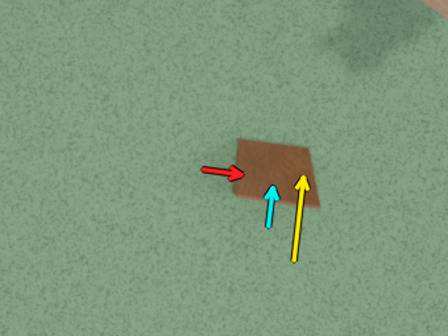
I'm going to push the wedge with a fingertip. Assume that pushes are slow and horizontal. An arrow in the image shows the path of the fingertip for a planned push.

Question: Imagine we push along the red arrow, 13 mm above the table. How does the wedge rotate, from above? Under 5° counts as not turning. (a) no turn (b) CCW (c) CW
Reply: a

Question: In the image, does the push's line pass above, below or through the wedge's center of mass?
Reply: Through it

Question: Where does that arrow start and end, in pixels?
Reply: From (203, 169) to (241, 174)
